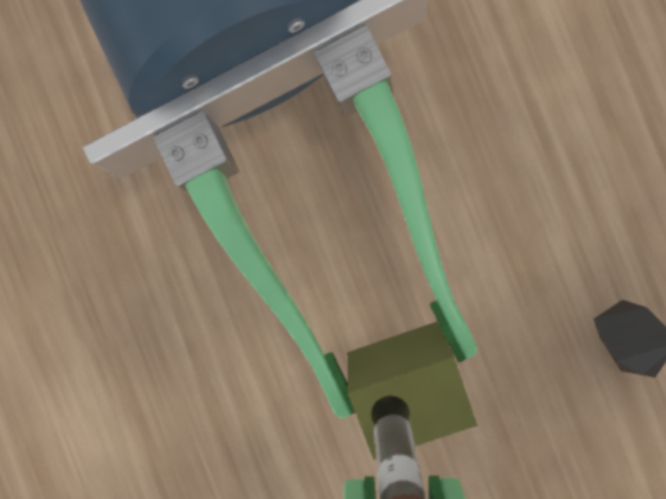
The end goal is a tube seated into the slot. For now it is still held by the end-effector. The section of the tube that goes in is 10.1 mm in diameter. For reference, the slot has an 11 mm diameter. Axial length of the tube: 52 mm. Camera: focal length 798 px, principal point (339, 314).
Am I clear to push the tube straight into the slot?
Yes. It's lined up and straight, so push it straight in.

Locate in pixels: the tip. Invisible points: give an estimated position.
(392, 430)

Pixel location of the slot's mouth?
(390, 413)

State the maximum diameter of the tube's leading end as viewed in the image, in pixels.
34

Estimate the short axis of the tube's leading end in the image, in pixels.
31

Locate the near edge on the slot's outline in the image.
(387, 395)

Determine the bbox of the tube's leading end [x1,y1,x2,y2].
[375, 415, 409, 446]

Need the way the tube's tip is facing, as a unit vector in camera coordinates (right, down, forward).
[0.01, -0.27, 0.96]

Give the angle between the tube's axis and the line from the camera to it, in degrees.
24

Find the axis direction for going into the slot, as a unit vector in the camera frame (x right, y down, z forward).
[0.01, -0.27, 0.96]

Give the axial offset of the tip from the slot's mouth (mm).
11.7

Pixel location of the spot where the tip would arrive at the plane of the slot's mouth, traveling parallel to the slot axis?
(390, 413)

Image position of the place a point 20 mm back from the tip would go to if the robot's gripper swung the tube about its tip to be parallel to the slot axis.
(397, 464)

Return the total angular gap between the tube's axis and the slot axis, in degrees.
0
